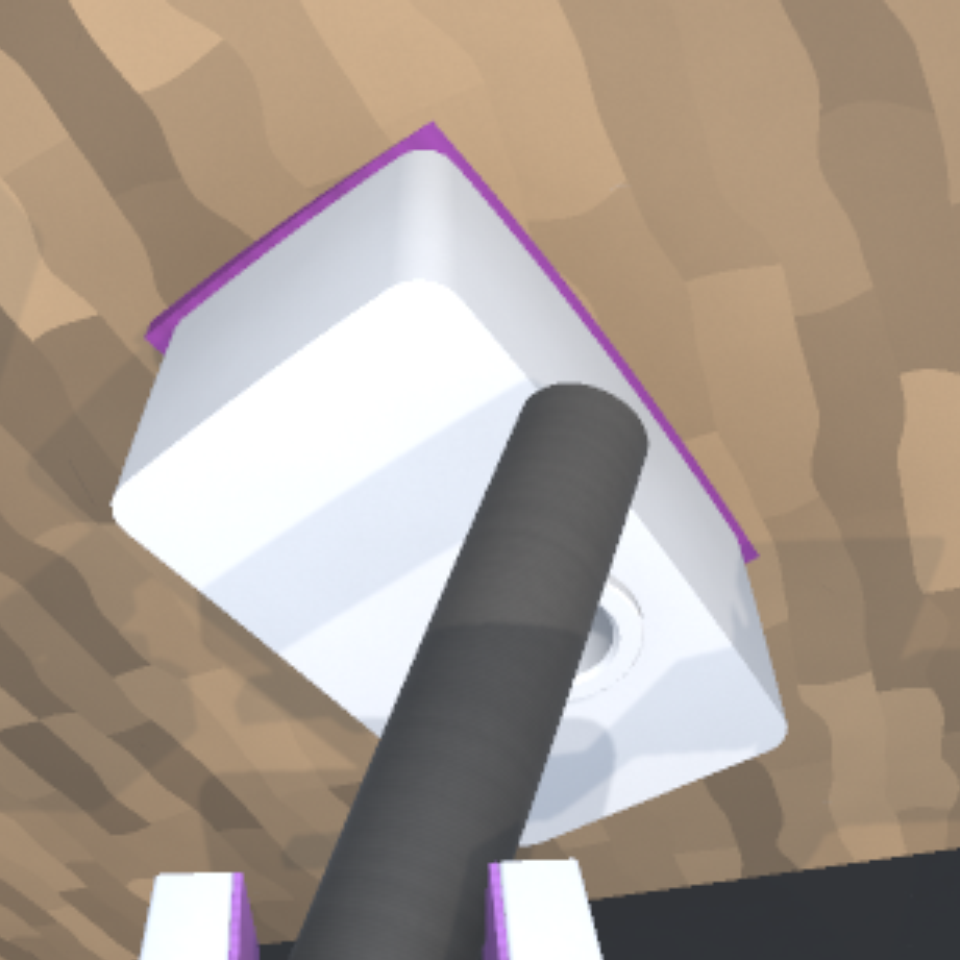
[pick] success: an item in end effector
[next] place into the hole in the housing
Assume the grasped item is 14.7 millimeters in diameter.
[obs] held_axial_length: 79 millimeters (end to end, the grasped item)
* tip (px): (583, 434)
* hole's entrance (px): (553, 642)
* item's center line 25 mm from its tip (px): (521, 597)
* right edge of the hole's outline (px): (613, 636)
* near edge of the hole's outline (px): (547, 598)
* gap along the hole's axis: 3 mm
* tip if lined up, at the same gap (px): (555, 656)
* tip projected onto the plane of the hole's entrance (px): (581, 421)
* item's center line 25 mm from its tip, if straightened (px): (607, 579)

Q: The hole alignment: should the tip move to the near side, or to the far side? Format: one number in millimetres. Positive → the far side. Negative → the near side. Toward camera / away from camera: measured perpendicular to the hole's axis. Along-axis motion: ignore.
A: 35

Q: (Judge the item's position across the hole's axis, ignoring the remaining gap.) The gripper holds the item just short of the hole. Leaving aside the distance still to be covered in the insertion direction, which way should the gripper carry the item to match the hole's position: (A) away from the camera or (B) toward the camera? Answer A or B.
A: A

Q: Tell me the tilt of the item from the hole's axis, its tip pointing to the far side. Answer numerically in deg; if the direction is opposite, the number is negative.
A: -6

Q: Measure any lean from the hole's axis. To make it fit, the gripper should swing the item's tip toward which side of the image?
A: Left
